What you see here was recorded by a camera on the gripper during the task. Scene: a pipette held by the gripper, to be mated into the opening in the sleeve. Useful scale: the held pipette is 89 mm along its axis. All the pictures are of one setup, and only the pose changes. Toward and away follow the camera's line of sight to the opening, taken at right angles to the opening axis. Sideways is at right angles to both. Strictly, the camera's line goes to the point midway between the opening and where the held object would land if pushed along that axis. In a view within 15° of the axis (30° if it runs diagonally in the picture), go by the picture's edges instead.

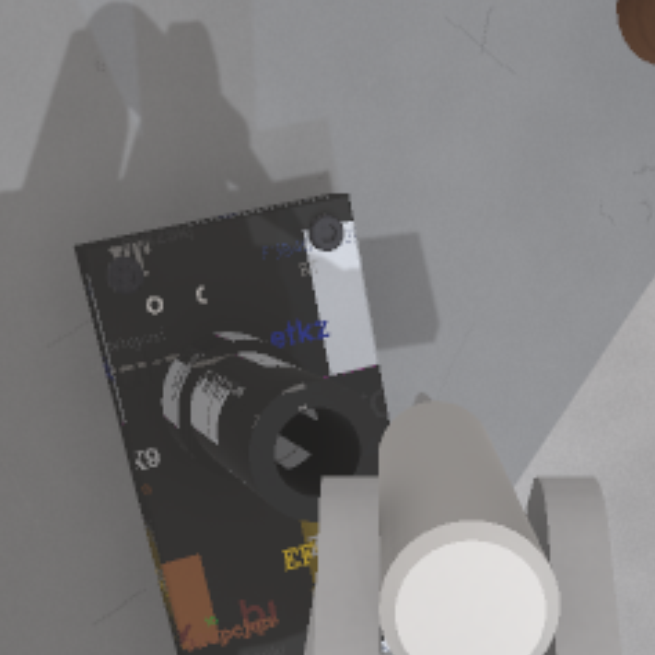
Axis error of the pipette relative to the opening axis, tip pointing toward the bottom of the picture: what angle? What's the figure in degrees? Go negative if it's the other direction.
-9.0
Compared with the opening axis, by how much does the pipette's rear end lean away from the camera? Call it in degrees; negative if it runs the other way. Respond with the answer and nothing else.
-16.8
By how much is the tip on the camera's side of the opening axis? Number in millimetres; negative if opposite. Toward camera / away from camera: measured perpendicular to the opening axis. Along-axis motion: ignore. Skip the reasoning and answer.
-8
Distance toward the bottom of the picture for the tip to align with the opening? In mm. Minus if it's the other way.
12
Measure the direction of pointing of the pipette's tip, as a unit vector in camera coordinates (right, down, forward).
[0.00, -0.31, 0.95]

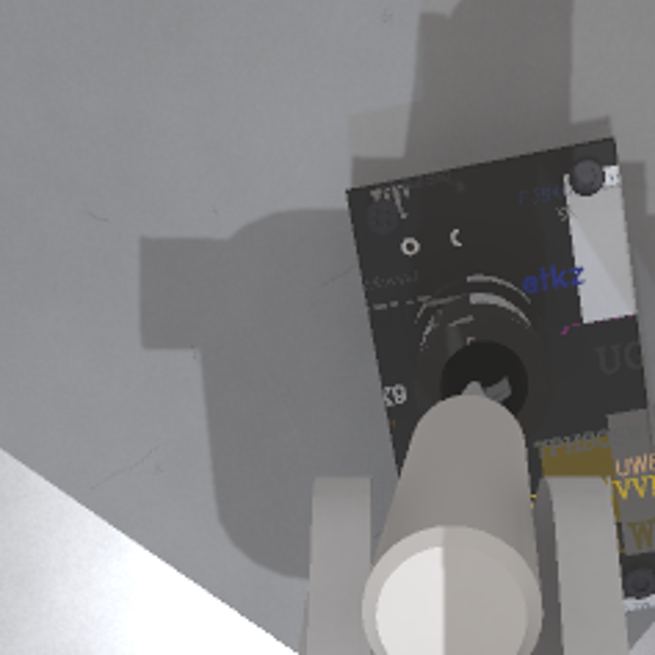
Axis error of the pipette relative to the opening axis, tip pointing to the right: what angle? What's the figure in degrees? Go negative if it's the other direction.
1.8
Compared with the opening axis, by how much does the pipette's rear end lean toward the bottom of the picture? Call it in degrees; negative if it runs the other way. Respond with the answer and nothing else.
1.2
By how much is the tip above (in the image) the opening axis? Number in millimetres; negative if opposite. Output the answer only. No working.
1
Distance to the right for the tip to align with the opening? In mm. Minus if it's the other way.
1
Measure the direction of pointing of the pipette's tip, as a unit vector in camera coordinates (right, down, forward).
[0.09, -0.32, 0.94]

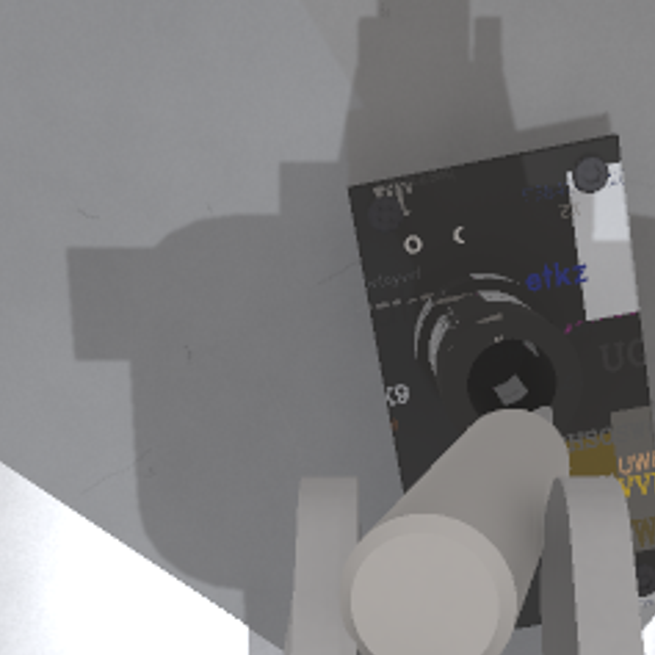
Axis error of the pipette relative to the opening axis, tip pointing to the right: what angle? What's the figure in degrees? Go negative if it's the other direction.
12.2
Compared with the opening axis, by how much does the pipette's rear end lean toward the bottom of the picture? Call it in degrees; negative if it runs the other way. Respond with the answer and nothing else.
-1.2
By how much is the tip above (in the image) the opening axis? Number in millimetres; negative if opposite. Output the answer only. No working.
-3
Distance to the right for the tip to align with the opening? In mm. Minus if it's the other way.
-4
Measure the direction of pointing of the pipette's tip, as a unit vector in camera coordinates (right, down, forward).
[0.21, -0.28, 0.94]

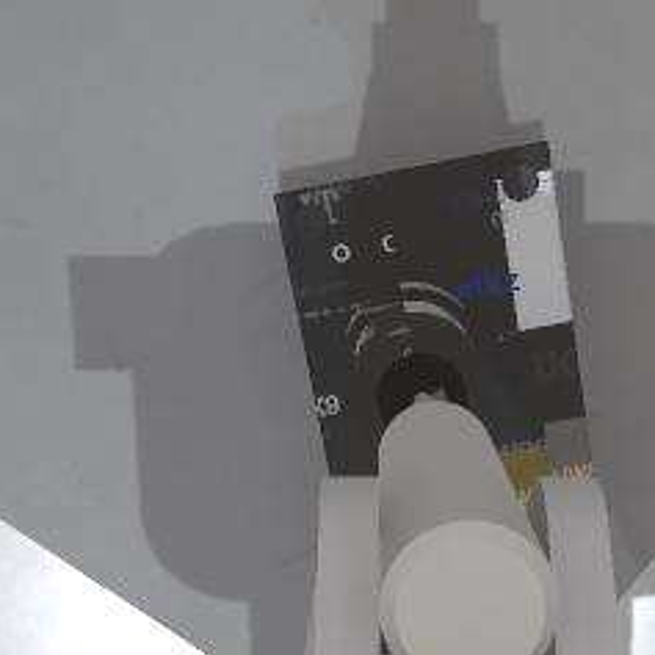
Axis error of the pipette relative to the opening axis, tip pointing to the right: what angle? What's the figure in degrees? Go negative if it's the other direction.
0.0
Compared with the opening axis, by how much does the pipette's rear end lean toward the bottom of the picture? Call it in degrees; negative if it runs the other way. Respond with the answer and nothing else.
0.0
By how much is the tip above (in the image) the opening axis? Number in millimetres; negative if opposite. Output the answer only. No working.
0
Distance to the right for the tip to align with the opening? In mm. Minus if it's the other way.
0
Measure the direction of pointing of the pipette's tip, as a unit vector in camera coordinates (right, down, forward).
[0.00, -0.31, 0.95]

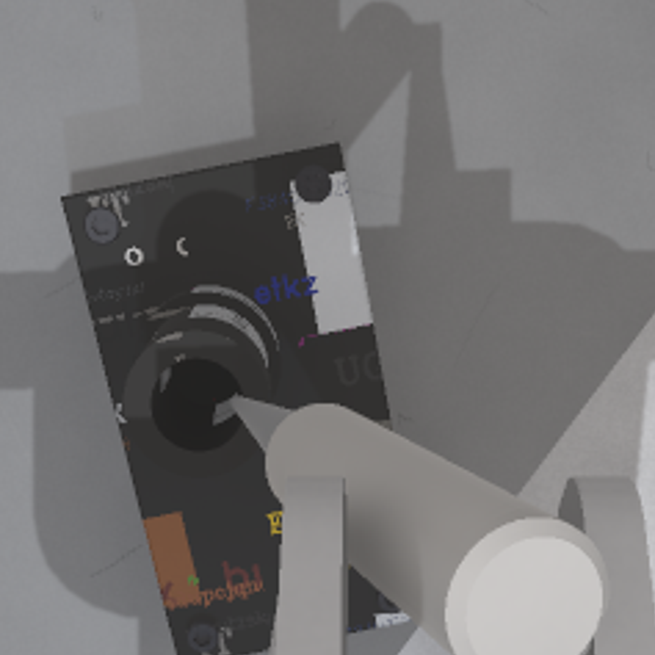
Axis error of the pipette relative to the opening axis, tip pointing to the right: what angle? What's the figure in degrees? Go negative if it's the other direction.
-12.7
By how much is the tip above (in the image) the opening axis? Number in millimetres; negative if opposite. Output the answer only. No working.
0
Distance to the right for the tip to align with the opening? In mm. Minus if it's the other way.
-5
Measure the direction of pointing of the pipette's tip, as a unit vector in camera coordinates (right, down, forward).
[-0.31, -0.29, 0.90]

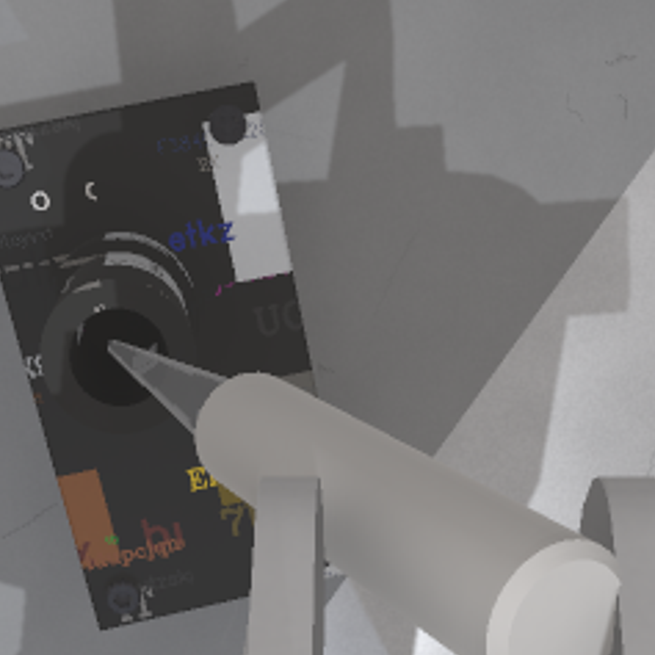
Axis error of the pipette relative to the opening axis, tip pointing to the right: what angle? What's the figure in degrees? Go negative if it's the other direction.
-19.8
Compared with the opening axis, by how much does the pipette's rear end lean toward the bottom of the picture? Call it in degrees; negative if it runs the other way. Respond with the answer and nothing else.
4.3
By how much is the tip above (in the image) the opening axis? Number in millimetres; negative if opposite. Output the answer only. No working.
1
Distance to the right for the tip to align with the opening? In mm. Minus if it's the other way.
1
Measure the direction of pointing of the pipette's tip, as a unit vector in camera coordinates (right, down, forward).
[-0.49, -0.37, 0.79]

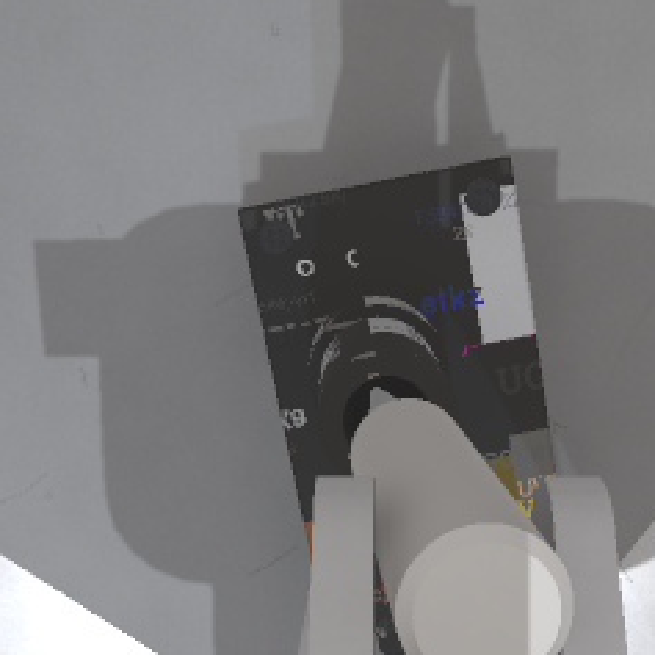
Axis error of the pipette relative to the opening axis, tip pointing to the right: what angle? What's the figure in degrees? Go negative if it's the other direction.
-2.8
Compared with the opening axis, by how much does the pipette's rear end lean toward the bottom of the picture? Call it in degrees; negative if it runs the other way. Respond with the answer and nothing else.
-0.2
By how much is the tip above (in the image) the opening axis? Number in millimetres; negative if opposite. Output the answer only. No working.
4
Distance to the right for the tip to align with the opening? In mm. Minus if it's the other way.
1
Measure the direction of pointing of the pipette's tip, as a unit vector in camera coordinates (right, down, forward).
[-0.08, -0.31, 0.95]
